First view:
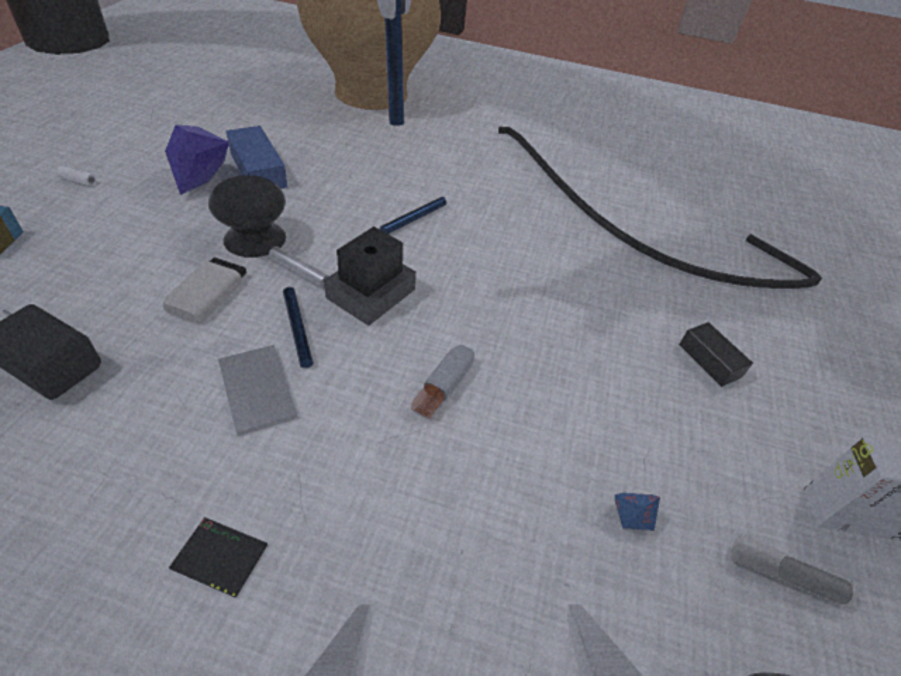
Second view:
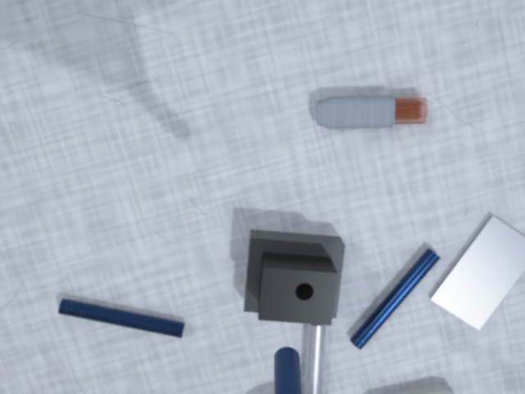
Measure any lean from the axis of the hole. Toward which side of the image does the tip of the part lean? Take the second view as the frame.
Right
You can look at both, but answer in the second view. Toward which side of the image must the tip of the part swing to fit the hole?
Left
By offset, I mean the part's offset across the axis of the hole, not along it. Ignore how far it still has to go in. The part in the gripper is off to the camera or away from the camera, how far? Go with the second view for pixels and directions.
To the camera, 10.2 mm.
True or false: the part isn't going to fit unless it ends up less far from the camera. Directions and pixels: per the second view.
False
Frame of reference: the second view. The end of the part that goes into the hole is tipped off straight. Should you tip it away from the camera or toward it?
away
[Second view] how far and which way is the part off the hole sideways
10.3 mm left
